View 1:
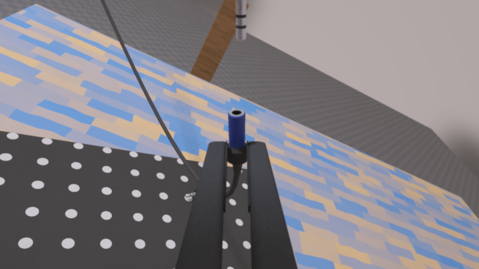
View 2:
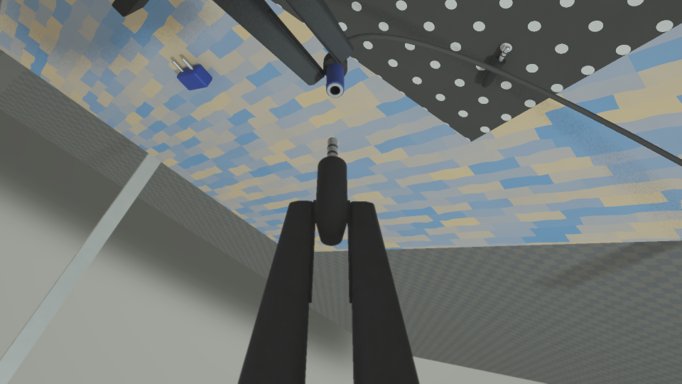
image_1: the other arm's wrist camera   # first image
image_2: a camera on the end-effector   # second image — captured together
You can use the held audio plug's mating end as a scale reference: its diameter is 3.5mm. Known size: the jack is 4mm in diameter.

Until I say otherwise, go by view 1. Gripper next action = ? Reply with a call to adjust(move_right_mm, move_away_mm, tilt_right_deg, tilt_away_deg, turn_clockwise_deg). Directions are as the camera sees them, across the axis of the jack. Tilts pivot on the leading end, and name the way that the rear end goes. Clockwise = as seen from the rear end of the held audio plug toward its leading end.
adjust(-1.9, -1.1, 0, 0, 0)
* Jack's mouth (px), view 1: [236, 112]
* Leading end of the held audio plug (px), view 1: [241, 39]
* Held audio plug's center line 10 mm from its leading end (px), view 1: [241, 9]
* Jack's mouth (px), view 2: [335, 90]
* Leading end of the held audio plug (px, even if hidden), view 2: [332, 140]
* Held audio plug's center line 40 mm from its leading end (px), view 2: [331, 228]
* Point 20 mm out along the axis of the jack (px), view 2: [334, 120]
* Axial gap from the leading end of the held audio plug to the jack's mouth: 28.6 mm
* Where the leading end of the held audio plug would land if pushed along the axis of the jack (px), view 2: [333, 95]
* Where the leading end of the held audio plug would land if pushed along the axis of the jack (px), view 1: [241, 111]
